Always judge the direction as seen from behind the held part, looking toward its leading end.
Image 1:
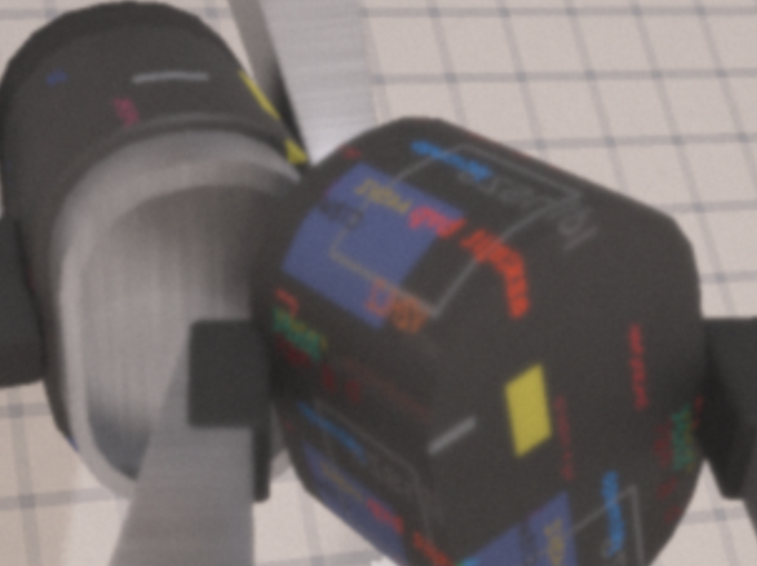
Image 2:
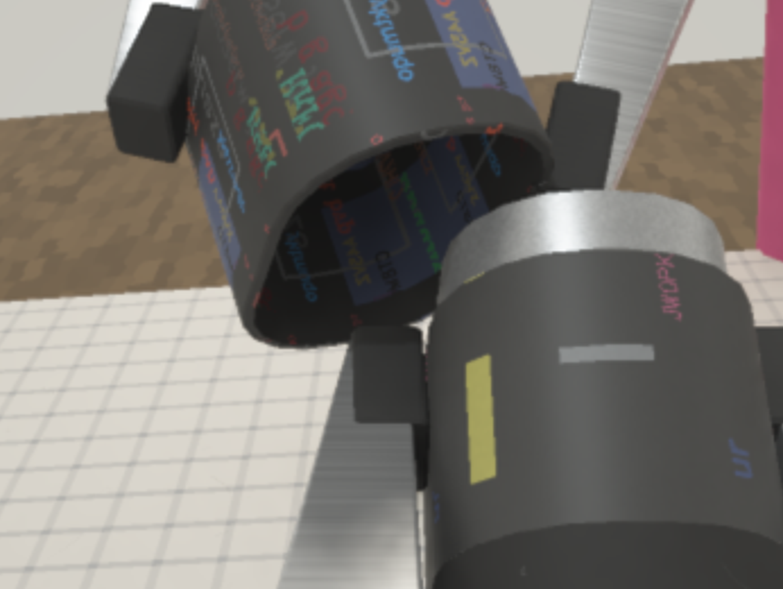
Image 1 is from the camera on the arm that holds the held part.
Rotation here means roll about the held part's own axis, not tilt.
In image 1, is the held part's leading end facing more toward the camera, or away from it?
away

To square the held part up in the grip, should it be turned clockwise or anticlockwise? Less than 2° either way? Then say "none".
clockwise

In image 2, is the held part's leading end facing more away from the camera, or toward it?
toward

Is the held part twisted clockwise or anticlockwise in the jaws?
anticlockwise
